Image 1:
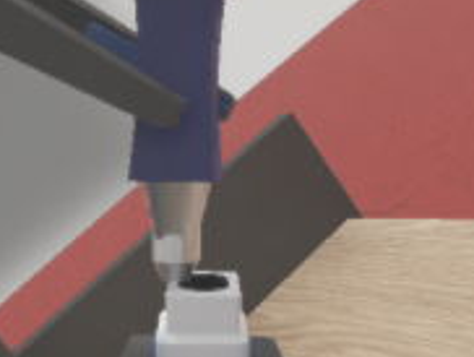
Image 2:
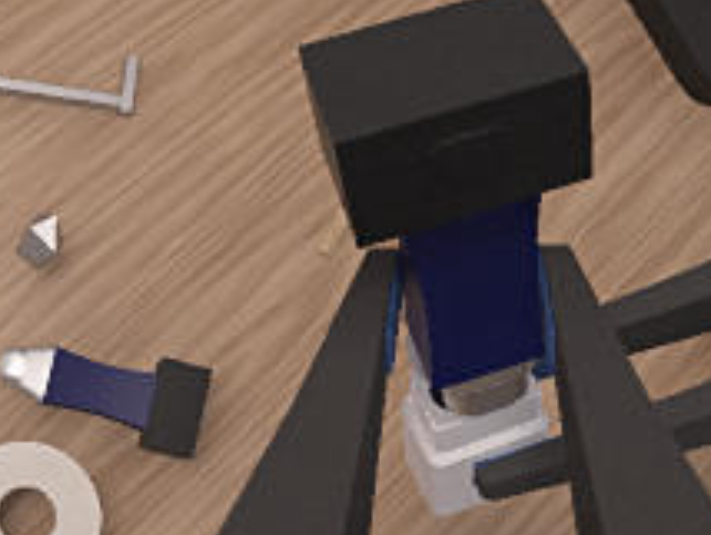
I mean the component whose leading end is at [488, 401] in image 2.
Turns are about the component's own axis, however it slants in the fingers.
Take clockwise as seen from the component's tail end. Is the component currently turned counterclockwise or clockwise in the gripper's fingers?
Counterclockwise
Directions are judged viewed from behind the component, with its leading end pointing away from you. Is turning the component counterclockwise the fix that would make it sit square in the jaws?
No
